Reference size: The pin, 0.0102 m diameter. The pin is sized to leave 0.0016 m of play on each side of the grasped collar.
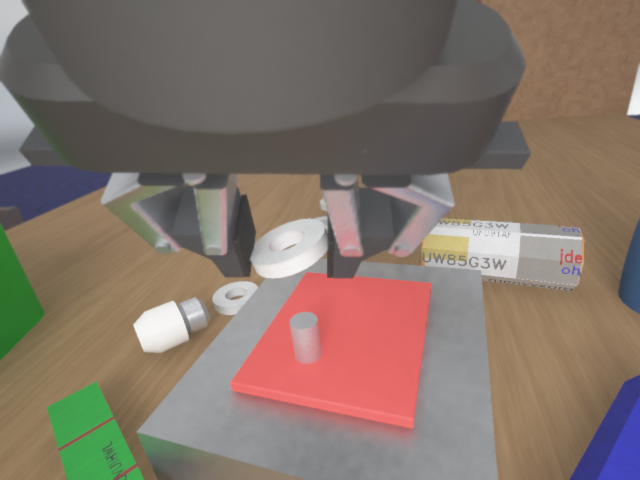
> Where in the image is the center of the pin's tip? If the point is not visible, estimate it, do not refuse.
(303, 320)
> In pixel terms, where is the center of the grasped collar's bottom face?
(292, 253)
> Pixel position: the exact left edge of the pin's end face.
(289, 322)
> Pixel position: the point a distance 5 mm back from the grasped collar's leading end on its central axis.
(287, 242)
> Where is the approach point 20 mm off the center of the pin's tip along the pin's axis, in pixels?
(296, 273)
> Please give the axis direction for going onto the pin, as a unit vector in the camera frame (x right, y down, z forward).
[0.10, 0.90, 0.43]
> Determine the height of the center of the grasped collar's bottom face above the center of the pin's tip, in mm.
23.6 mm
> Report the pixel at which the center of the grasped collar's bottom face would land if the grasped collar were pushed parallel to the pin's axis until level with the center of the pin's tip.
(300, 307)
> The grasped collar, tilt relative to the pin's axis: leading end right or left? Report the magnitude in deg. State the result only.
Right, 14.6°
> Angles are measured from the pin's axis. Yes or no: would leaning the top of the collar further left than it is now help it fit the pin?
no
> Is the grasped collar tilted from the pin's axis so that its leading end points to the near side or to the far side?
Far side
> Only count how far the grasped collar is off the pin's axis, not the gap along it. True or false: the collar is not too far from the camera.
False
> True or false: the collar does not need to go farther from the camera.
True
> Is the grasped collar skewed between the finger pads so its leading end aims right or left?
Right
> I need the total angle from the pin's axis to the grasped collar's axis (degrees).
14.7°
